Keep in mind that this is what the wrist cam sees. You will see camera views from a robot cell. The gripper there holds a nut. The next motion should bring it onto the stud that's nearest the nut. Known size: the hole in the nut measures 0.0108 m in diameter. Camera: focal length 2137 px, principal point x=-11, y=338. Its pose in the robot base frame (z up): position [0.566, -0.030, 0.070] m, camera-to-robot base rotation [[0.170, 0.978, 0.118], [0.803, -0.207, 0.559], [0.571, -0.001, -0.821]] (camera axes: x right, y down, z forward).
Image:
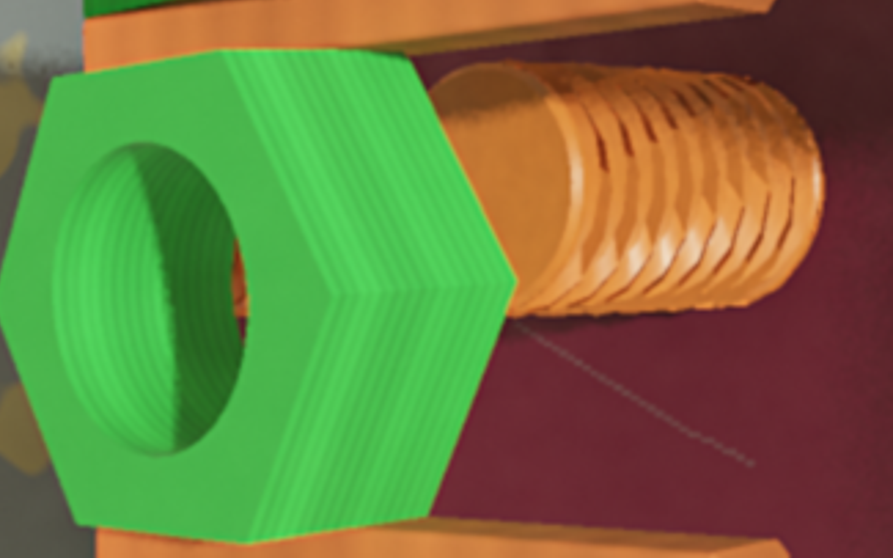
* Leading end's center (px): x=329, y=286
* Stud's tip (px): x=478, y=188
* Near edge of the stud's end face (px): x=577, y=185
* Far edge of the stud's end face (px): x=387, y=191
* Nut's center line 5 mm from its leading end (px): x=223, y=294
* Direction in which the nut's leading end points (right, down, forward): [0.83, -0.07, 0.55]
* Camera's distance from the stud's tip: 8.4 cm
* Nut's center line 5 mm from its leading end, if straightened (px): x=224, y=289
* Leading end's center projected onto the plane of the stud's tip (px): x=475, y=282
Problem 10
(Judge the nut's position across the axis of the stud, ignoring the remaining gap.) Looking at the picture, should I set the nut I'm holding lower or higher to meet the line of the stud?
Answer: higher
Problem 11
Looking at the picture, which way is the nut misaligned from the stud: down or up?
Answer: Down
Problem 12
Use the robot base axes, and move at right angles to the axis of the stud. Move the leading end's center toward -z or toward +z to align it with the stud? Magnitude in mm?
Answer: 0.2 mm +z
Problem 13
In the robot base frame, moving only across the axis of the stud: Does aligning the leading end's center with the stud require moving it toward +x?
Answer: No
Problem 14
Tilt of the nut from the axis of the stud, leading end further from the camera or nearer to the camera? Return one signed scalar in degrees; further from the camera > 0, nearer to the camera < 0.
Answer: -1
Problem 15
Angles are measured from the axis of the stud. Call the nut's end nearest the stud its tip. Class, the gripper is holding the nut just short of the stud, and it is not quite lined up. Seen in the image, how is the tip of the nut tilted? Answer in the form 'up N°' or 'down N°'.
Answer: up 2°
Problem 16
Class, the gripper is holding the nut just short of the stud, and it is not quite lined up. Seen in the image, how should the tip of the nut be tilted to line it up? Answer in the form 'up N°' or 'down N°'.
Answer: down 2°
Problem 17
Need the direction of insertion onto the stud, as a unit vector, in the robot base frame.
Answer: [0.17, 0.98, 0.00]
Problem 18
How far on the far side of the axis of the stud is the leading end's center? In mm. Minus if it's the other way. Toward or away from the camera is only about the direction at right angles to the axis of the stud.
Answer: 0.1
